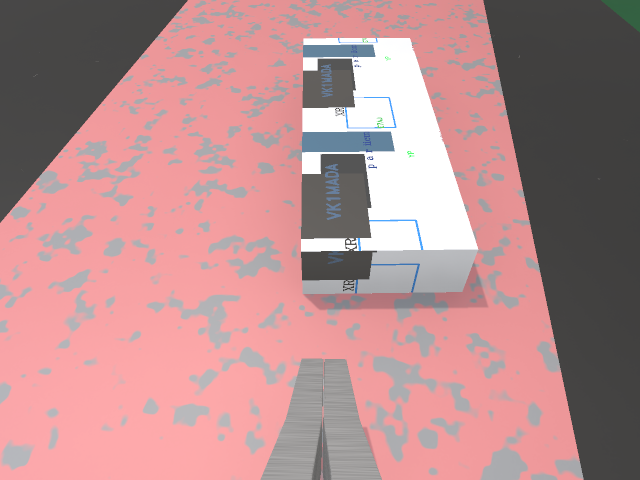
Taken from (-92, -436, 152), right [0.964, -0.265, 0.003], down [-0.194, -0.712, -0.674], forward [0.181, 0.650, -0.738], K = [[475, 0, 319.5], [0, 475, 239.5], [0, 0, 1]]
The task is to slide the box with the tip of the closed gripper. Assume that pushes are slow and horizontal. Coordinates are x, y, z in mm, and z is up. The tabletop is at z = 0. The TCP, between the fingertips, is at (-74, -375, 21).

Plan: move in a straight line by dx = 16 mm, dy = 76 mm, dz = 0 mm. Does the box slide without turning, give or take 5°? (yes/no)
no

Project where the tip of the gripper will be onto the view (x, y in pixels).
(311, 200)

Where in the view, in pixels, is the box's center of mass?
(367, 140)

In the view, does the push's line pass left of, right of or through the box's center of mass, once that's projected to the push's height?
Left of it

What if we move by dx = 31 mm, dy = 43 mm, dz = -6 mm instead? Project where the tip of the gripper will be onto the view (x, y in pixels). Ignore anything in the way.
(372, 261)

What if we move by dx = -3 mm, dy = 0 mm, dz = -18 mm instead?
(315, 408)
